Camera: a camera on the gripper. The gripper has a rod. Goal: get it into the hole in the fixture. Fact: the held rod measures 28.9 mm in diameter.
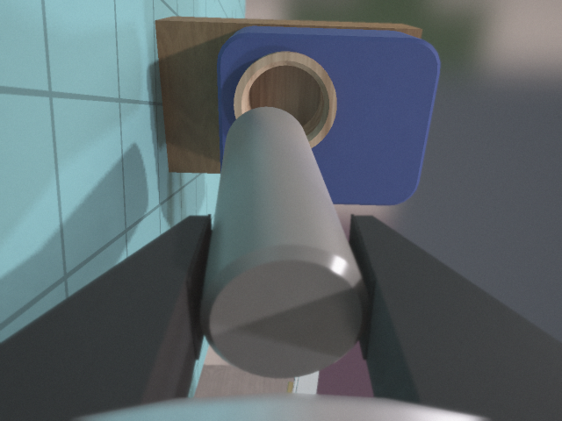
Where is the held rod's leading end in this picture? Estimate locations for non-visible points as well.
[266, 145]

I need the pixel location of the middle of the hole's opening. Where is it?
[285, 106]

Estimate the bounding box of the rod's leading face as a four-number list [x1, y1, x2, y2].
[230, 110, 301, 178]

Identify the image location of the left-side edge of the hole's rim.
[246, 106]

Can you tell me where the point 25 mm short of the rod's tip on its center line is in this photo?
[269, 172]

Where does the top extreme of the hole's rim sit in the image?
[285, 66]

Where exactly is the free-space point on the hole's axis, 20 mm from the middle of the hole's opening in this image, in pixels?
[285, 119]

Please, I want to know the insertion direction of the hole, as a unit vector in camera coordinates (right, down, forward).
[0.00, -0.45, 0.89]

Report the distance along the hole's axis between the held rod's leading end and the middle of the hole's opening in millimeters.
Hard to tell from nearly end-on: probably 15 to 34 mm. A side view would settle it.

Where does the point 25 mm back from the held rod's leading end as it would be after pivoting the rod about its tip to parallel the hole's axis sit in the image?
[263, 171]

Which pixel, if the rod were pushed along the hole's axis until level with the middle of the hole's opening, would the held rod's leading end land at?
[268, 126]

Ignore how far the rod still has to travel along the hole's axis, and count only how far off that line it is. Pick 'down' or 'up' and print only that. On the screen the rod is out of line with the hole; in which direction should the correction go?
up

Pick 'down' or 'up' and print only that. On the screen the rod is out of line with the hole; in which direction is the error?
down

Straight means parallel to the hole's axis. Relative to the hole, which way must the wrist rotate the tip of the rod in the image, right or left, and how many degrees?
Right, 4 degrees

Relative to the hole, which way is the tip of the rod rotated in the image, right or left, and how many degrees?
Left, 4 degrees

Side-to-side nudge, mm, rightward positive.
7.0 mm

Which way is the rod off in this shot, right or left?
It's off to the left.

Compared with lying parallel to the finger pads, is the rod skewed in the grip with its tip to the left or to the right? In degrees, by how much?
4 deg left
